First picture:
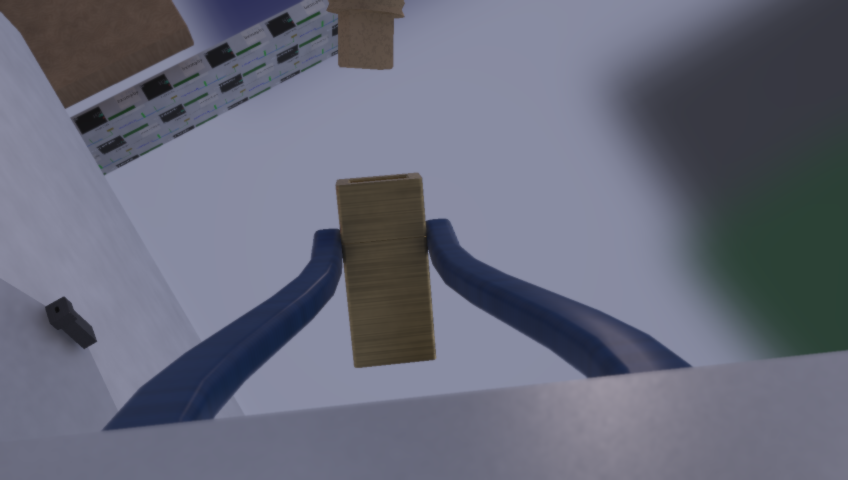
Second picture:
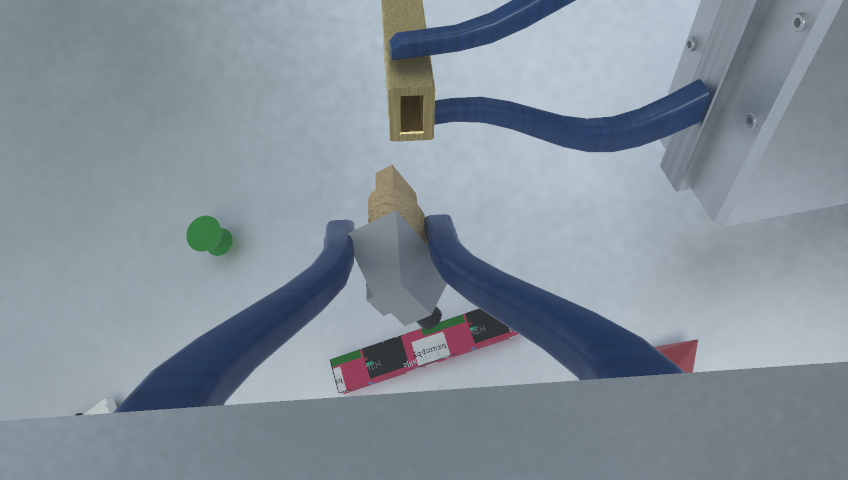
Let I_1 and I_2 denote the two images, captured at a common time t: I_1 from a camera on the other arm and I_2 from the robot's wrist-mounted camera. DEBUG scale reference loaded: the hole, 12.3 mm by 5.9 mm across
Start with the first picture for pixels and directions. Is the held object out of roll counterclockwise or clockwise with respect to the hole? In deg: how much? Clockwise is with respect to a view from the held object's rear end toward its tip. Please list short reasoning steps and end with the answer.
Across its tip, its midline runs from (344, 66) to (386, 69)
Matched to the hole, that would run from (341, 67) to (390, 68)
So it's rolled about 31° counterclockwise
Answer: counterclockwise, 31°
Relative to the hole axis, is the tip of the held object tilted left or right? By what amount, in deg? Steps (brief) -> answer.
Tip at (365, 68)
10 mm back along its center line: (366, 20)
If it were straight, that would be at (361, 20)
The difference has a component of 4.7 px right
At about 4.66 px/mm, that's 4.7 / 4.66 = 1.0 mm
Its rear end leans asin(1.0 / 10) = 6° that way, so its tip points left
Answer: left, 6°
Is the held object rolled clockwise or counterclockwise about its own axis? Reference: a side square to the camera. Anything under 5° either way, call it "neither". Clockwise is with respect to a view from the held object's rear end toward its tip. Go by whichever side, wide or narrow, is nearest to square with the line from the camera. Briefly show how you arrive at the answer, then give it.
Across its tip, its midline runs from (344, 66) to (386, 69)
Square to the camera, that would run from (341, 67) to (390, 68)
So it's rolled about 31° counterclockwise
Answer: counterclockwise
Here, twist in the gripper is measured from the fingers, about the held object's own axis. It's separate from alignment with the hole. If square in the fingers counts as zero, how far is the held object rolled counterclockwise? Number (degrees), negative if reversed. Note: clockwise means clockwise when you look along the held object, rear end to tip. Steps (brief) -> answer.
Across its tip, its midline runs from (344, 66) to (386, 69)
Square in the fingers, that would run from (341, 67) to (390, 68)
So it's rolled about 31° counterclockwise
Answer: 31
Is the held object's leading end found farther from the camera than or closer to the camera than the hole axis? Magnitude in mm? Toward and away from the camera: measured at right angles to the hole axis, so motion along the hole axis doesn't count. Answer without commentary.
farther, 5.5 mm
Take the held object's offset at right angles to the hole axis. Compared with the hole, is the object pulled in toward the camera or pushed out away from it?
Pushed out
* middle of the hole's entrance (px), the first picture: (378, 178)
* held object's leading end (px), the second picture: (396, 182)
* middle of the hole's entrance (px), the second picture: (411, 115)
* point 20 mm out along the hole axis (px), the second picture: (417, 169)
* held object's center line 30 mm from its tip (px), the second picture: (401, 274)
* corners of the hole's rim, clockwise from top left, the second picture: (400, 97), (423, 96), (422, 132), (401, 133)
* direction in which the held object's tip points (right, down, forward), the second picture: [-0.06, -0.71, 0.70]
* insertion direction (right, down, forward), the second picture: [-0.08, -0.78, 0.63]
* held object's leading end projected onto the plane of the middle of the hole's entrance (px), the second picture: (390, 117)
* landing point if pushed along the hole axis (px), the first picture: (375, 176)
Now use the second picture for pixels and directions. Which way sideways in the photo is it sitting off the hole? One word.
left
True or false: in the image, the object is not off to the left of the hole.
False
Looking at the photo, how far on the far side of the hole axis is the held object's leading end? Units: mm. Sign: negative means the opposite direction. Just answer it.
0.1
